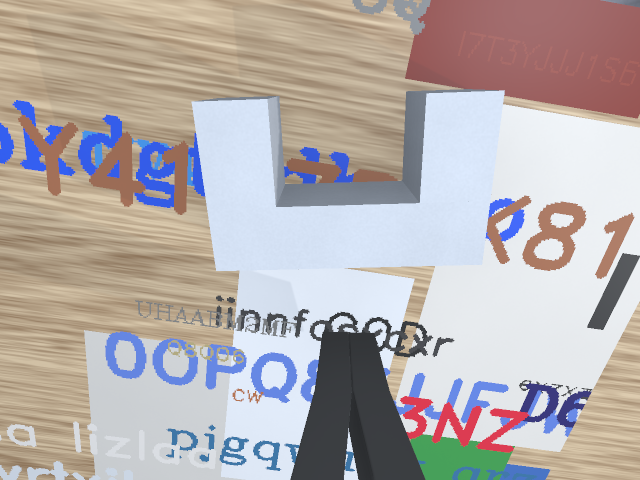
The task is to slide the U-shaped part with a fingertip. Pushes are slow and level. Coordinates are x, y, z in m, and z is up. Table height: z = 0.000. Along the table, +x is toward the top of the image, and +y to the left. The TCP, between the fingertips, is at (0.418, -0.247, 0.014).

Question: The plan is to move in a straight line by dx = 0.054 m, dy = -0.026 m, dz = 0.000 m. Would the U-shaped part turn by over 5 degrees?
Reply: Yes
